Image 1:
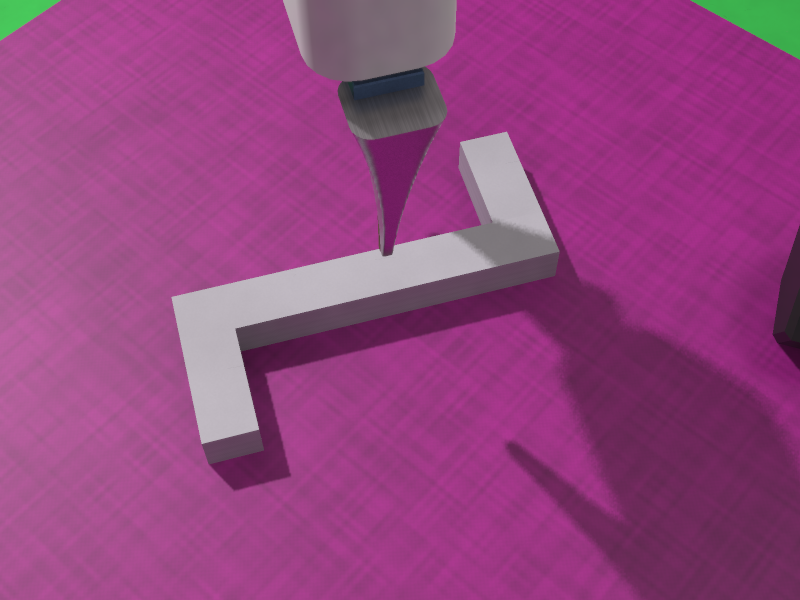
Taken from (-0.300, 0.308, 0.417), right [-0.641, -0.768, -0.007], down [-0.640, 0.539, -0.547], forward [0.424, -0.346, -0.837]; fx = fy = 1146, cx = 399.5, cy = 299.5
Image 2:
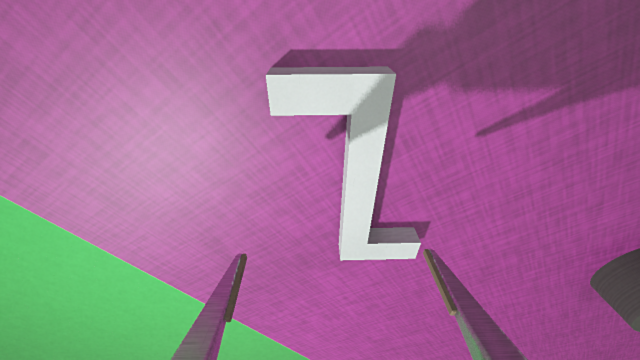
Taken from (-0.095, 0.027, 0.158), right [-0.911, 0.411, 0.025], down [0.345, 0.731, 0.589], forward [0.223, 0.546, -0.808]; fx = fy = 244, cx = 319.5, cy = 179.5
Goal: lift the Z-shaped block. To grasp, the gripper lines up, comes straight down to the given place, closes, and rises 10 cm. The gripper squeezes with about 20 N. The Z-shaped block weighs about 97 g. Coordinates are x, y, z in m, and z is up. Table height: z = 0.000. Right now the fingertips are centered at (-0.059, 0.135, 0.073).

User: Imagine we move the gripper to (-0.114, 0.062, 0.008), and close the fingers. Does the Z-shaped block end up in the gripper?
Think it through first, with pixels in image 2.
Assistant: Open fingertips: (281, 55) and (457, 52)
Their height above the table: 0.008 m
Way in: clear.
Between the pads: nothing. They close 0.006 m to the side of it.
Answer: No

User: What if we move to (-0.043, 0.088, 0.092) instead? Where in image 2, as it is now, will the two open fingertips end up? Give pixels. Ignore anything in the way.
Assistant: (136, 240) and (380, 234)

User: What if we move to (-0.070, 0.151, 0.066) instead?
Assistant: (280, 257) and (442, 252)
